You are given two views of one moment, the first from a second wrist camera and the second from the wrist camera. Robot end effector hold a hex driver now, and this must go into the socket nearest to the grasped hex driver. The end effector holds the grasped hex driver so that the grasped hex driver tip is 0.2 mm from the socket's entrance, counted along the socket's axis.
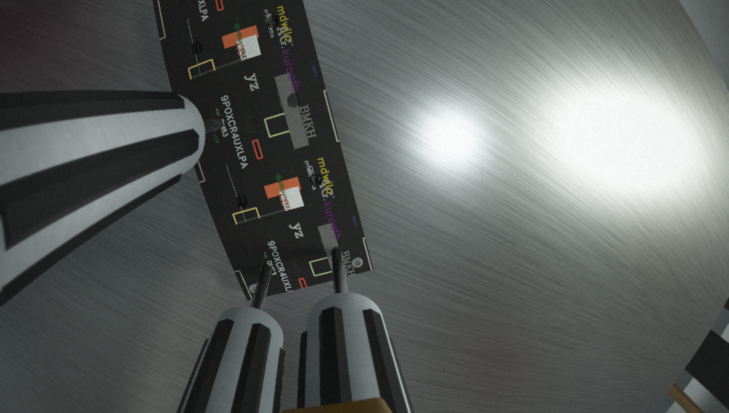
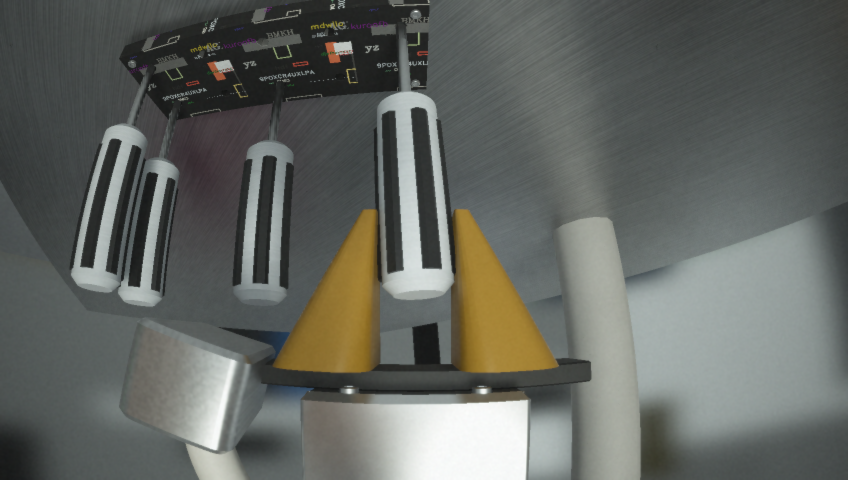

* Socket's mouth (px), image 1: (336, 252)
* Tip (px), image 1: (336, 252)
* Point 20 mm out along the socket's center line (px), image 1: (339, 277)
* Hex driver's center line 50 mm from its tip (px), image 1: (345, 334)
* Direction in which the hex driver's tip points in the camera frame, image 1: [-0.10, -0.28, 0.96]
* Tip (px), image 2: (400, 26)
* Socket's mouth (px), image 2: (400, 26)
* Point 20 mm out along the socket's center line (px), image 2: (403, 58)
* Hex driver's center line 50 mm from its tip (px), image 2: (407, 120)
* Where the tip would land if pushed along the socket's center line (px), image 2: (400, 26)
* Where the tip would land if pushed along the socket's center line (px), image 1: (336, 252)
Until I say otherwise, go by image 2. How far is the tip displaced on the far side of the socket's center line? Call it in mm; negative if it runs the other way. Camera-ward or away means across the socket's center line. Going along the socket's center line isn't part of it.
0
